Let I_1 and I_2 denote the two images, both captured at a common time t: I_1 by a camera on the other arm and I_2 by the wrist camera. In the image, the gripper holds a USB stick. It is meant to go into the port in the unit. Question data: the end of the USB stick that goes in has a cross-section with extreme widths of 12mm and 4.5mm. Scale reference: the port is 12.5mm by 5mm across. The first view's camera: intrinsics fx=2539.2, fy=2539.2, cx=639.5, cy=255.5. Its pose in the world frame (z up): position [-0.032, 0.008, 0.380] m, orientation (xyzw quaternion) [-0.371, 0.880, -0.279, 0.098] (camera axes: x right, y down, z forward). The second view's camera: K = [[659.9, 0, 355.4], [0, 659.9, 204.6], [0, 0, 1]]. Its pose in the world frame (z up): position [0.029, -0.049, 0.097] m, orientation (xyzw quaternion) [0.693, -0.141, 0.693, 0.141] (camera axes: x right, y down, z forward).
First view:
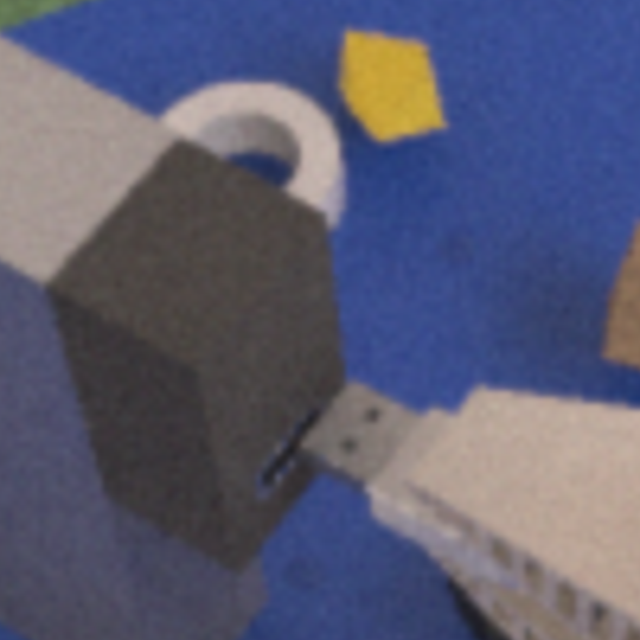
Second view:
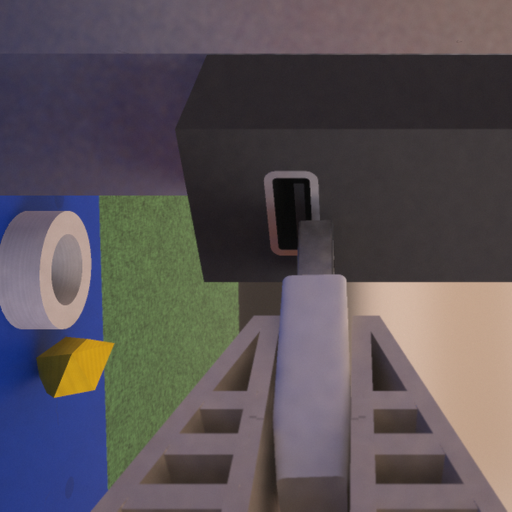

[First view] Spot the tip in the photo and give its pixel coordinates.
[326, 419]
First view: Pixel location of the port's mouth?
[291, 448]
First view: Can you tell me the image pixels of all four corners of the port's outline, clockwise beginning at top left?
[317, 403], [319, 423], [264, 492], [261, 474]
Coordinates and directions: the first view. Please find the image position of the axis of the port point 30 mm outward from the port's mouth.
[482, 556]
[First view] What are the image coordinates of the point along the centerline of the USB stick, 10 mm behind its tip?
[389, 453]
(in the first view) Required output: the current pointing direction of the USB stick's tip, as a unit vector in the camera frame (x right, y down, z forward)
[-0.86, -0.42, 0.30]
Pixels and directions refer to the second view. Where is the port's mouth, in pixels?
[293, 215]
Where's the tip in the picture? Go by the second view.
[317, 253]
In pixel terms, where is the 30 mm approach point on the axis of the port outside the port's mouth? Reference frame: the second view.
[271, 397]
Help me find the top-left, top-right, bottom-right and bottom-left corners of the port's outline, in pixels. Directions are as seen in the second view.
[271, 177], [309, 177], [313, 249], [278, 249]
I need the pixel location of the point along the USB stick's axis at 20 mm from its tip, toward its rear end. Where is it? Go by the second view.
[316, 369]
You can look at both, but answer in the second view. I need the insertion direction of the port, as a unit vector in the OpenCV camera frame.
[0.00, -0.60, 0.80]
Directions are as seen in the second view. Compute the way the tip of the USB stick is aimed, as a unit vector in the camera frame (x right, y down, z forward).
[-0.04, -0.60, 0.80]
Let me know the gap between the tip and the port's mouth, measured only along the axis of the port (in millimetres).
3
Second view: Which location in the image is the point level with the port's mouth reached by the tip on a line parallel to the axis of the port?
[318, 240]
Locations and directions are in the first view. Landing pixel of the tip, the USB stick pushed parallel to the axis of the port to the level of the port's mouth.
[309, 410]
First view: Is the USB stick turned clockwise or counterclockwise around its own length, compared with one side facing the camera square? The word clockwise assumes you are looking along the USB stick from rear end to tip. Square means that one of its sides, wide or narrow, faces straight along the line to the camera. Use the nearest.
clockwise
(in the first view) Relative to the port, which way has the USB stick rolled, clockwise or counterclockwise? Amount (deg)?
0 degrees
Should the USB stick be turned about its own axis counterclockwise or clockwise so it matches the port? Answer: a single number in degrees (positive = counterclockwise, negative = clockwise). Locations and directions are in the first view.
0
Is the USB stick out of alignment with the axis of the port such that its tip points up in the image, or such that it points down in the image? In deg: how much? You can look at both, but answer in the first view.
1 degree down
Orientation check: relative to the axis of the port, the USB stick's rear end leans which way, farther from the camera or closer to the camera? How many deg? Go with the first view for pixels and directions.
2 degrees closer
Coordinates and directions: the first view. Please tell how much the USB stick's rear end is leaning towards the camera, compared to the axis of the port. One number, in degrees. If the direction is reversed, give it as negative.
+2
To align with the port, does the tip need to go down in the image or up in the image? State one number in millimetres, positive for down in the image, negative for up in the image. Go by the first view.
+5
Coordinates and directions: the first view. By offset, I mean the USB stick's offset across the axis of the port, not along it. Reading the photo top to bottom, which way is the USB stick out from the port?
Toward the top
